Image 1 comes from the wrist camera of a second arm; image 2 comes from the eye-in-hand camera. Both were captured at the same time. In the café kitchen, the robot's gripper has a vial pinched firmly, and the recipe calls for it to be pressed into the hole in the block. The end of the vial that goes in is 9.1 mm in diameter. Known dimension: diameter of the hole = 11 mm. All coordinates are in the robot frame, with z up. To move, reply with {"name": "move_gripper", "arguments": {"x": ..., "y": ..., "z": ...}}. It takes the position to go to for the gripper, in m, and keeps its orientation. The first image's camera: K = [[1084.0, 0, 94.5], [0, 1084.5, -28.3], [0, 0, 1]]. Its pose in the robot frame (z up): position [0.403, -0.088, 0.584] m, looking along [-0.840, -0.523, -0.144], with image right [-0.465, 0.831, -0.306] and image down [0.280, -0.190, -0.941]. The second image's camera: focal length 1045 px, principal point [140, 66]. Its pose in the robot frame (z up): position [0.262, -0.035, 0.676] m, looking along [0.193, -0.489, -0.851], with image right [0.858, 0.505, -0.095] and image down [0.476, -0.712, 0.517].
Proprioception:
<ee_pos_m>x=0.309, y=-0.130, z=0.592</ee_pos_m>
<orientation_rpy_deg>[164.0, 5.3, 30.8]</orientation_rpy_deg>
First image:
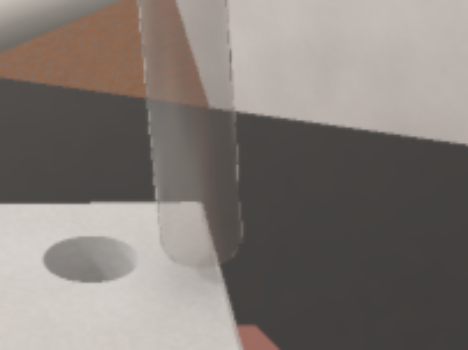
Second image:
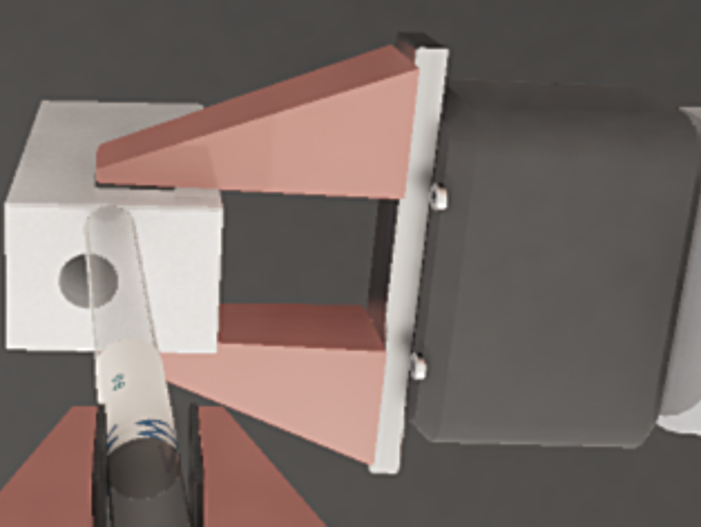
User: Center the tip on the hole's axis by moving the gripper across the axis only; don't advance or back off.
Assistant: {"name": "move_gripper", "arguments": {"x": 0.312, "y": -0.142, "z": 0.596}}
